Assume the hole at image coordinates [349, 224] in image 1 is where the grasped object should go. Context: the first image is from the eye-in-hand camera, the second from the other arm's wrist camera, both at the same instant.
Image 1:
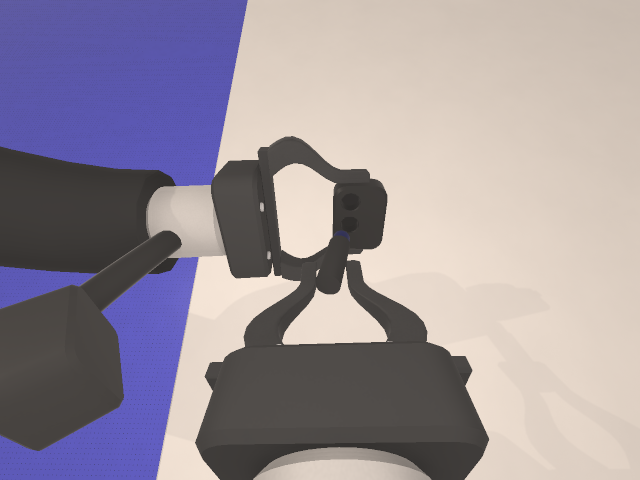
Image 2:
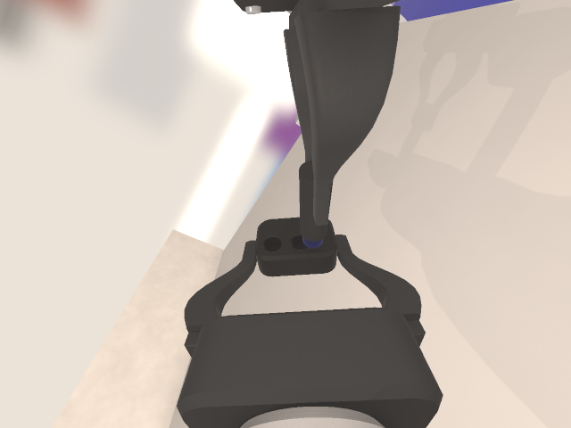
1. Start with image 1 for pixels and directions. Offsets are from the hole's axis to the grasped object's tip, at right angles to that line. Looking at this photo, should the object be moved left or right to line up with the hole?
It should be moved right.

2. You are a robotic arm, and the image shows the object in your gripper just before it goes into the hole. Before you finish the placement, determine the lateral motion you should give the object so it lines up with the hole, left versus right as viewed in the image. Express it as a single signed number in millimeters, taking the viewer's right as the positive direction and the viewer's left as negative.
+5 mm

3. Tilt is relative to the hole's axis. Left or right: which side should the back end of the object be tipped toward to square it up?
Right

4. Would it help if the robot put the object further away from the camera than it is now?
No
